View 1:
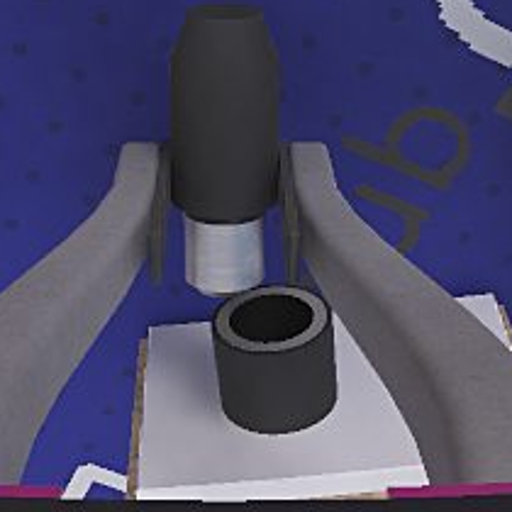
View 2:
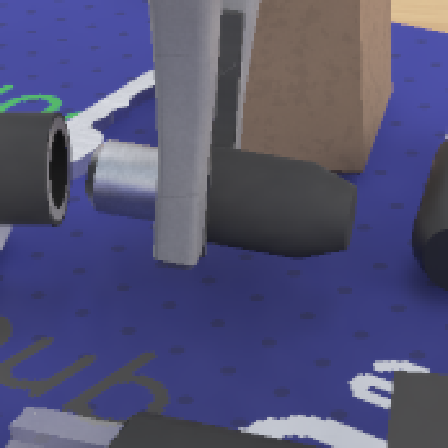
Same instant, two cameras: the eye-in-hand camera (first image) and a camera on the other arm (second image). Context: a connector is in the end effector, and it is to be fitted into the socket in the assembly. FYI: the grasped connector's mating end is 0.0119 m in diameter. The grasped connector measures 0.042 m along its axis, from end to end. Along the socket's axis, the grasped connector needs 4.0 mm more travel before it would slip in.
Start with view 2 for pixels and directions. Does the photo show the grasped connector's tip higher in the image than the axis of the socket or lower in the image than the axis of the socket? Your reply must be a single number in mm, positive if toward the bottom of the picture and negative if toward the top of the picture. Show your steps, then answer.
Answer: Leading end at (93, 173), socket at (58, 168)
Gap along the axis ≈ 4.0 mm
Pushed straight in, it lands at (69, 173)
Its miss has a component of 4.5 px toward the bottom of the picture
Scale that way ≈ 6.23 px/mm
Offset = 4.5 / 6.23 = 0.7 mm
Answer: 0.7
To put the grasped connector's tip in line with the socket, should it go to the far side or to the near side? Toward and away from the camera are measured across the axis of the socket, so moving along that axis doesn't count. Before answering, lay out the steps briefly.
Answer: View 2: leading end at (93, 173), socket at (58, 168)
View 1: leading end at (224, 285), socket at (271, 318)
Let g be the gap along the axis, d the offset away from view 2's camera, and s the offset downward in view 2
s ≈ 0.7 mm
In view 2 it looks 5.6 mm out along the axis: 0.97 g + 0.23 d = 5.6
In view 1 it looks -6.5 mm across the axis (right is positive): -0.89 d + 0.45 s = -6.5
Solving: g = 4.0 mm, d = 7.7 mm
Answer: Near side
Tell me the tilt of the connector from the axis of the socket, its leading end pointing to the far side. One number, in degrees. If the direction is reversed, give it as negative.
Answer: 2
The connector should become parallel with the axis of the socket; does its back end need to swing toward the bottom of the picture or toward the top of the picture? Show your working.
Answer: Leading end at (93, 173)
30 mm back along its center line: (277, 205)
If it were straight, that would be at (280, 176)
The difference has a component of 29.2 px toward the bottom of the picture
At about 6.37 px/mm, that's 29.2 / 6.37 = 4.6 mm
Its back end leans asin(4.6 / 30) = 9° that way, so its leading end points toward the top of the picture
Answer: Up
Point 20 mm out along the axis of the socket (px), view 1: (259, 200)
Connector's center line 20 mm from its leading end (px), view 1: (224, 159)
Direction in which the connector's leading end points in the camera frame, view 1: [0.00, 0.94, 0.33]
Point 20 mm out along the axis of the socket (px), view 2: (184, 170)
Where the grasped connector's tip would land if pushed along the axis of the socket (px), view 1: (227, 307)
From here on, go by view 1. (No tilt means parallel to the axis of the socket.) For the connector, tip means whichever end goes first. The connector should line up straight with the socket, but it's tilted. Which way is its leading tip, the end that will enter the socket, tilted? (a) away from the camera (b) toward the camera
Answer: b
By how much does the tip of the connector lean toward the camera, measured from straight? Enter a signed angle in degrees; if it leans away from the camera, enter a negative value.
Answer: 7°
